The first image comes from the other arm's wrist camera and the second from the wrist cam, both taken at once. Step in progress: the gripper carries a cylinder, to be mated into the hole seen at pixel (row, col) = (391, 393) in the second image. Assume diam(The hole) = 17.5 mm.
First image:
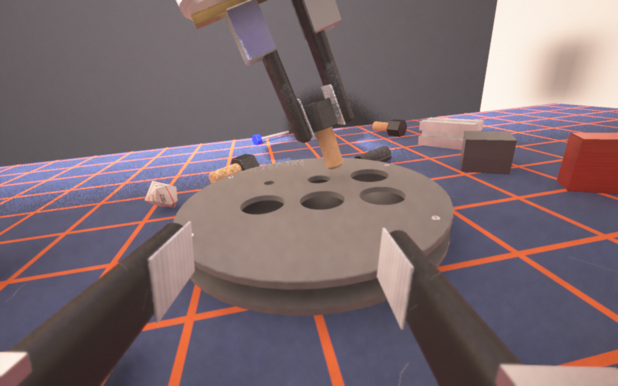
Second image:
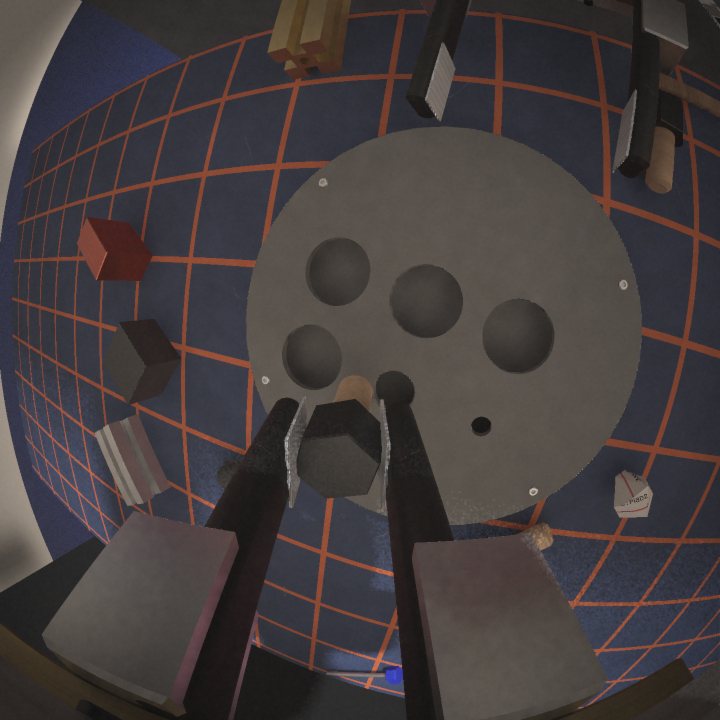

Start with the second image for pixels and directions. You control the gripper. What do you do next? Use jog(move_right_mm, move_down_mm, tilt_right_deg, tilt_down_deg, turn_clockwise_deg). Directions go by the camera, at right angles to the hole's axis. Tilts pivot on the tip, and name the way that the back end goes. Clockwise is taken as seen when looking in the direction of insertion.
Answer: jog(13.9, 2.2, -11, -12, 0)
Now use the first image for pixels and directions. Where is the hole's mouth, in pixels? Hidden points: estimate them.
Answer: [318, 179]
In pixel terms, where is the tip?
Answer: [335, 167]
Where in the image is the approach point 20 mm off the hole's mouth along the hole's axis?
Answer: [317, 154]
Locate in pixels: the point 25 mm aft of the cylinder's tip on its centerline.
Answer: [325, 136]
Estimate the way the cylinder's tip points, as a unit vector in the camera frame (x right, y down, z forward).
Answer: [0.33, 0.91, 0.24]
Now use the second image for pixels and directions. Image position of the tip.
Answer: [355, 388]
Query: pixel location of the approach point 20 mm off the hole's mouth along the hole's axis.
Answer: [382, 404]
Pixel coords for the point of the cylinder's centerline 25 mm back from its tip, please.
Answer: [347, 420]
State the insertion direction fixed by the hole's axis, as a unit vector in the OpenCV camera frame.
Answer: [0.29, -0.15, 0.95]
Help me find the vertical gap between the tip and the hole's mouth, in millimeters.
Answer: 8.1
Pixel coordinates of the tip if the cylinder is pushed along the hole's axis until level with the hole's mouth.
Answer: [361, 384]
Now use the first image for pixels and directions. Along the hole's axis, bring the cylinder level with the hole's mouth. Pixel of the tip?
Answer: [336, 176]
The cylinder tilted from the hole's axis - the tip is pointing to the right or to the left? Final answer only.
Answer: right
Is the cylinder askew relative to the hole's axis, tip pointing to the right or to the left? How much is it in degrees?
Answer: 15° right
